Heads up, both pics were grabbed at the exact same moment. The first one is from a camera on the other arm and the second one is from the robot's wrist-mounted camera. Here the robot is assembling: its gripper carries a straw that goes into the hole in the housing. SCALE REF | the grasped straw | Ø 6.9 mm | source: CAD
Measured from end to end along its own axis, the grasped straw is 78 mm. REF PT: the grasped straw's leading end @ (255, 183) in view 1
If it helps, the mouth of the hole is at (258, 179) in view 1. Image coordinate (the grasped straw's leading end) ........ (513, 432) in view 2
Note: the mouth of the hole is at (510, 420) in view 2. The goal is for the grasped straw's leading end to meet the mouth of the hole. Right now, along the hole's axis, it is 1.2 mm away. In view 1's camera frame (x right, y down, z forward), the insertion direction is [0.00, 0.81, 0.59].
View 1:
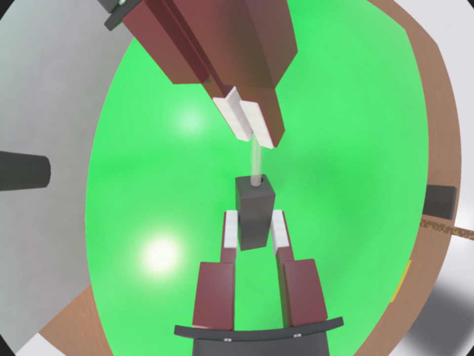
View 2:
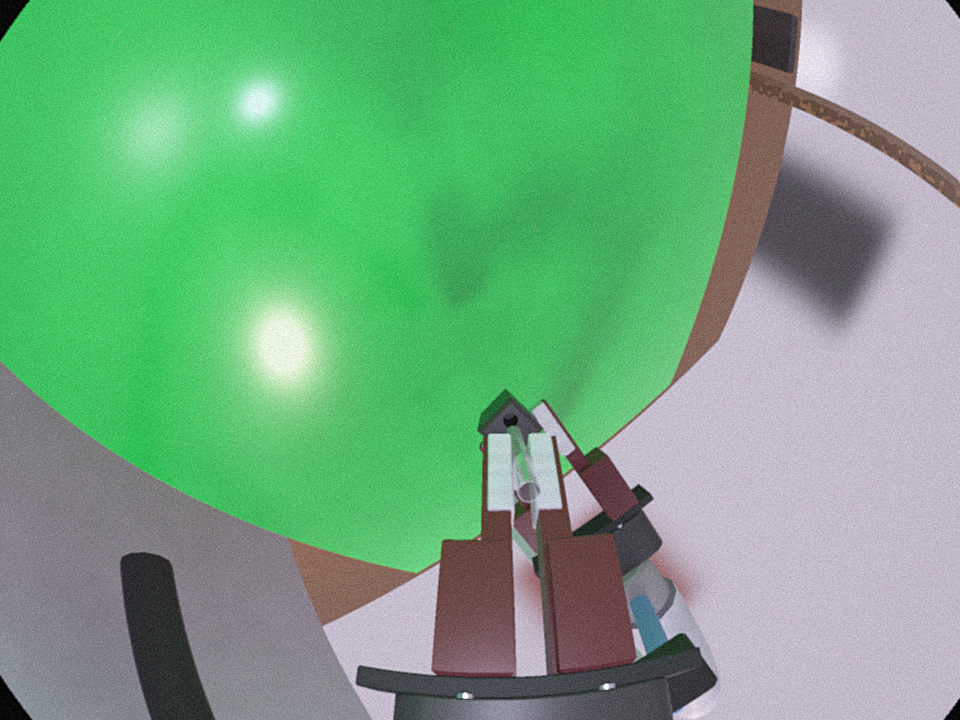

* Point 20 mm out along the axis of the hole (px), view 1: (259, 155)
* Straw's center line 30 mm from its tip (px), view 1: (257, 143)
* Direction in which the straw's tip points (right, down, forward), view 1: [0.02, 0.79, 0.61]
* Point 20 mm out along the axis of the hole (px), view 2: (513, 427)
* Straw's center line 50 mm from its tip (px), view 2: (521, 462)
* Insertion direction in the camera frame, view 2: [0.01, 0.02, 1.00]
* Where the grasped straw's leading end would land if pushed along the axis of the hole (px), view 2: (513, 432)
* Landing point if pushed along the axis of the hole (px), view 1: (255, 184)

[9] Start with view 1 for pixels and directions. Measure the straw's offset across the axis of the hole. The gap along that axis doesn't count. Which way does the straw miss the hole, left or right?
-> left

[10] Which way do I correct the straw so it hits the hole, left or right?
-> right

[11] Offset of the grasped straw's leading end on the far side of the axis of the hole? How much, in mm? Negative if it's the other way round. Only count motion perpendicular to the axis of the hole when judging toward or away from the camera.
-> -6

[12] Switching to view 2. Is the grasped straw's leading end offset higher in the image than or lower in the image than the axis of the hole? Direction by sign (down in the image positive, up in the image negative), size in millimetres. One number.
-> +6

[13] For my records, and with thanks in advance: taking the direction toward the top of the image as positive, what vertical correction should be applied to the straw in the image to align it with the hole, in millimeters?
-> +6 mm

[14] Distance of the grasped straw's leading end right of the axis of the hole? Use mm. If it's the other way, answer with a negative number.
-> +1

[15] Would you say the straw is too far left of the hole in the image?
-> No

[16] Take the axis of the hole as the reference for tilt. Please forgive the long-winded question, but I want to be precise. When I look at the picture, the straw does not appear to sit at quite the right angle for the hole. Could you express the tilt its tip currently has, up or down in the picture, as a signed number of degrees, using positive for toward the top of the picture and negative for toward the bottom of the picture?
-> +2°

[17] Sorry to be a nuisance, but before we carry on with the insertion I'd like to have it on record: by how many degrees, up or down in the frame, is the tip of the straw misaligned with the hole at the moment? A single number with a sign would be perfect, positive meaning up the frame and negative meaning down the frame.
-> +2°
